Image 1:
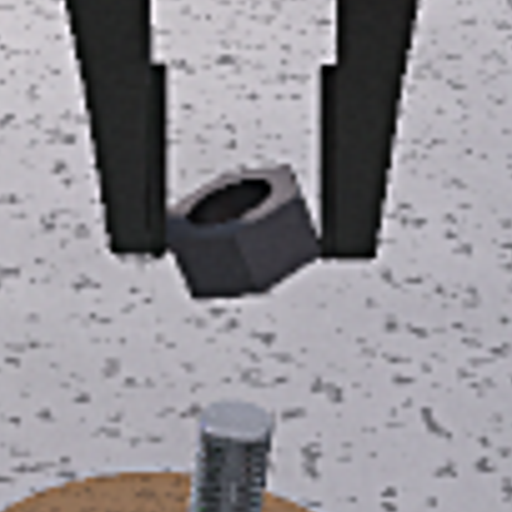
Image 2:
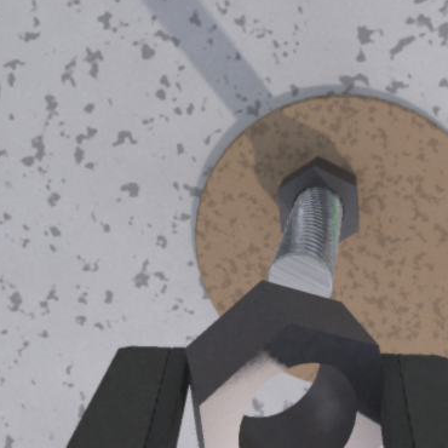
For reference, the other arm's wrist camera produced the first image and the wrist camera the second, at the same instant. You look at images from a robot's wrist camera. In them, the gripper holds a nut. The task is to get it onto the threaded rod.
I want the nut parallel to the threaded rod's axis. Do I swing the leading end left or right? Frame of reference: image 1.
Left

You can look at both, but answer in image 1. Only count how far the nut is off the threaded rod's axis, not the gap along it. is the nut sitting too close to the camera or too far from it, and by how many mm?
too close to the camera, 5 mm
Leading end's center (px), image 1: [255, 262]
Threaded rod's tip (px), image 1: [236, 418]
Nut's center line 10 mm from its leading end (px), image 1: [229, 203]
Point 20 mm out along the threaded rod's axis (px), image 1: [251, 306]
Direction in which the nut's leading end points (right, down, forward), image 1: [0.40, 0.72, 0.56]
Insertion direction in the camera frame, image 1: [-0.06, 0.76, 0.65]
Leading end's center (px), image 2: [271, 365]
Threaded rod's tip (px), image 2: [299, 284]
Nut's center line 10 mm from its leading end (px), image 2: [299, 422]
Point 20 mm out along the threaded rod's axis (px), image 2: [281, 354]
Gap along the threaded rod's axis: 30 mm
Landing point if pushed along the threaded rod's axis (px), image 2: [301, 256]
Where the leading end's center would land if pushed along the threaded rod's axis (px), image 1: [233, 436]
